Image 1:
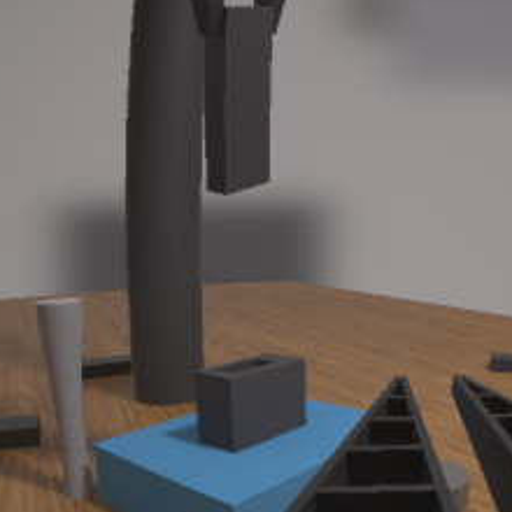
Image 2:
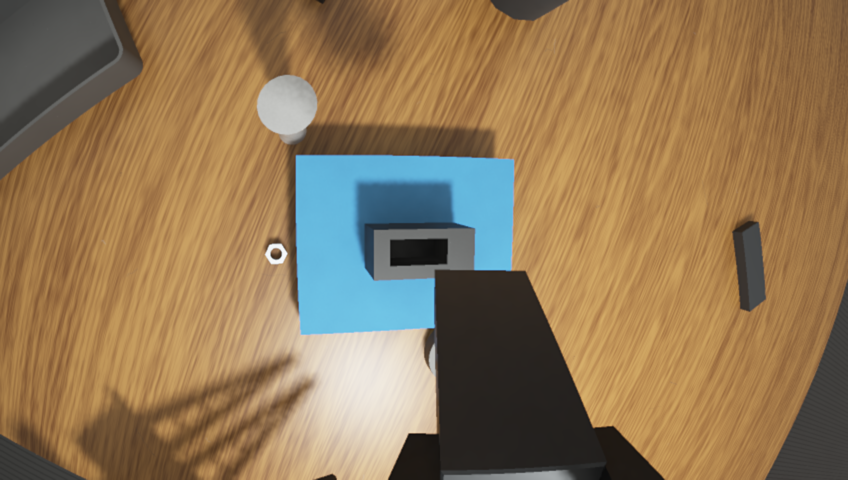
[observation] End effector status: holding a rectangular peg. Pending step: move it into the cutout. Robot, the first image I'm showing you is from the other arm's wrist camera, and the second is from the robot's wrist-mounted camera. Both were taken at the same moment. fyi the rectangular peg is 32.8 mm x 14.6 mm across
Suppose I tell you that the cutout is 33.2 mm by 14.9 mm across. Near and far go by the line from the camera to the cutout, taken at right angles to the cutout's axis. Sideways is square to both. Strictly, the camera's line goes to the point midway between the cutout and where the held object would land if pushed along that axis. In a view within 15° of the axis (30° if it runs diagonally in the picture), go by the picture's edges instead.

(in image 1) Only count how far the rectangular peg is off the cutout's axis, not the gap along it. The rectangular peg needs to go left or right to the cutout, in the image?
Right

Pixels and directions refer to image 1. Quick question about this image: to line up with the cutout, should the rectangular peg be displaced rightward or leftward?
It should be displaced rightward.

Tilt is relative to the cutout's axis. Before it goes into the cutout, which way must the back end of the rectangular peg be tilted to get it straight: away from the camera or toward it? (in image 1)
The back end must be tilted 20° away from the camera.

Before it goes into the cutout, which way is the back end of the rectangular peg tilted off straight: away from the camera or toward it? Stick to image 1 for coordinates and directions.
The back end is tilted 20° toward the camera.
